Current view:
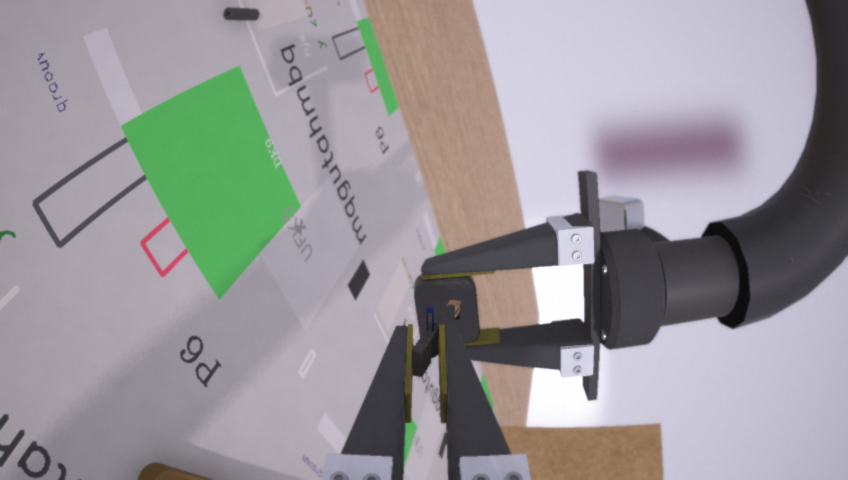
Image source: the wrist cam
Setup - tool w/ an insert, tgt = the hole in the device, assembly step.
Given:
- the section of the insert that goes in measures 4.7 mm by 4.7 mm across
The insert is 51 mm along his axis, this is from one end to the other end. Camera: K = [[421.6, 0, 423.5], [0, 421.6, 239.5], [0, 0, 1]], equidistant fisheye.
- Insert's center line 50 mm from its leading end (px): (417, 362)
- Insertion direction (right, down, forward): [0.00, -0.21, 0.98]
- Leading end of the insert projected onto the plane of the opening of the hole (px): (454, 297)
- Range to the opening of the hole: 21.0 cm
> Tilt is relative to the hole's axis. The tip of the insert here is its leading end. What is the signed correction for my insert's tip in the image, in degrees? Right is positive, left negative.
-20°
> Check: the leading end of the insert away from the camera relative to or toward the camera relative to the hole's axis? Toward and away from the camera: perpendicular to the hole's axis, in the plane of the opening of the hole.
Toward
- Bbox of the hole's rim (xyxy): [449, 310, 460, 320]
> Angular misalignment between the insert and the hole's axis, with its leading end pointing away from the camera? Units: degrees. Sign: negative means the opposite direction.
-2
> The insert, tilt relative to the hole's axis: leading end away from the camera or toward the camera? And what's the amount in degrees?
Toward, 2°
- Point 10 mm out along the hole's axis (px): (456, 323)
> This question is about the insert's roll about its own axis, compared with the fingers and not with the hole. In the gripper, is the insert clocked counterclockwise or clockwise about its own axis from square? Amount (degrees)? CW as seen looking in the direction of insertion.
Counterclockwise, 1°
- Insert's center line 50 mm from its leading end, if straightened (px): (464, 354)
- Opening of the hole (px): (454, 315)
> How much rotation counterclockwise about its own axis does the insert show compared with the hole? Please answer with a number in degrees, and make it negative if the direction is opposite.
-8
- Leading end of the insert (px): (455, 304)
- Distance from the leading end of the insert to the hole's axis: 9.5 mm
